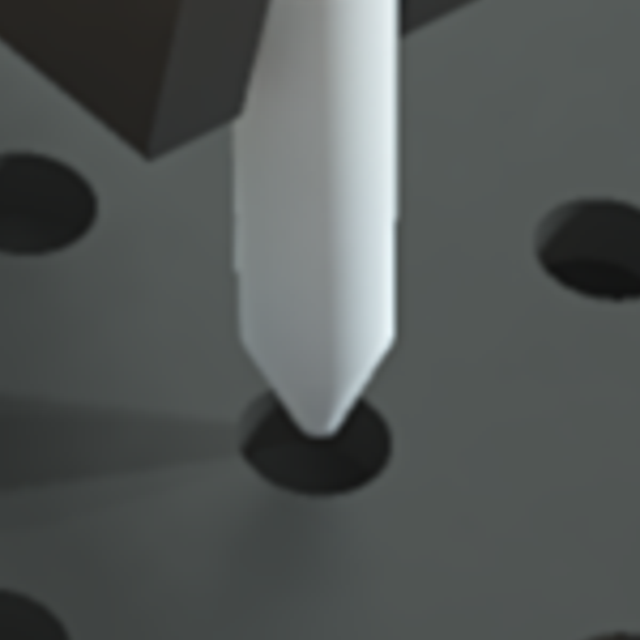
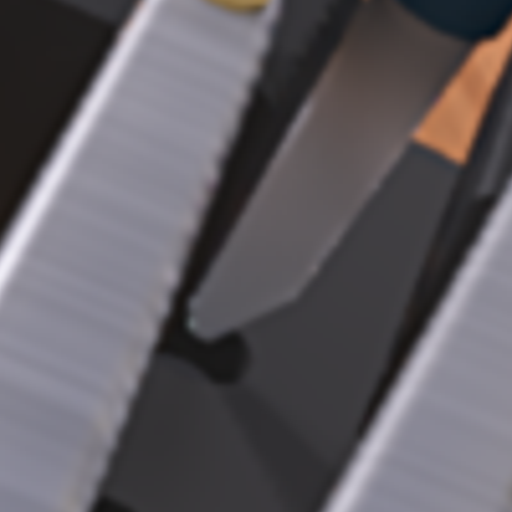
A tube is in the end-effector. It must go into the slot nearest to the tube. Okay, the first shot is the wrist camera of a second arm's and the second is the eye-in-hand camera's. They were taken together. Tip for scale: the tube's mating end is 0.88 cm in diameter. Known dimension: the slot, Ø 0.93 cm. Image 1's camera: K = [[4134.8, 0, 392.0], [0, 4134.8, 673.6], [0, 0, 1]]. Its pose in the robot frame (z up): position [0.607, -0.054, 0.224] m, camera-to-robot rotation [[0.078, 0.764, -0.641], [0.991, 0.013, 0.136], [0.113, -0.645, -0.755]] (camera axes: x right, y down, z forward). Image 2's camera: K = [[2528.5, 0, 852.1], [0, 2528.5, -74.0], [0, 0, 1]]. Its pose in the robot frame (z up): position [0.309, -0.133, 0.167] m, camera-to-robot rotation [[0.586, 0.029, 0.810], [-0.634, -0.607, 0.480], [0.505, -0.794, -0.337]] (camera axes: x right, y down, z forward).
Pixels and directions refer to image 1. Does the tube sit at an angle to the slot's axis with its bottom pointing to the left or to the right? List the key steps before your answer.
Bottom at [318, 421]
30 mm back along its center line: [311, 30]
If it were straight, that would be at [374, 31]
The difference has a component of 62.6 px to the left
At about 18.78 px/mm, that's 62.6 / 18.78 = 3.3 mm
Its top leans asin(3.3 / 30) = 6° that way, so its bottom points to the right
Final answer: Right
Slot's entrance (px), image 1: [314, 438]
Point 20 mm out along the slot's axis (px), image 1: [350, 190]
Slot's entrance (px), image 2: [196, 342]
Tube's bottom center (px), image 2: [203, 328]
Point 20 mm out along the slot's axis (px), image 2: [307, 146]
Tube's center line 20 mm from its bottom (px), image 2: [328, 152]
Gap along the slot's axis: 1.4 mm
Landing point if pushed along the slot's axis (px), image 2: [195, 342]
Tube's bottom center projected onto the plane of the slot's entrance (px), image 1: [316, 437]
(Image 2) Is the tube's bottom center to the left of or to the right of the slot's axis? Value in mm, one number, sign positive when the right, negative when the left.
-0.1
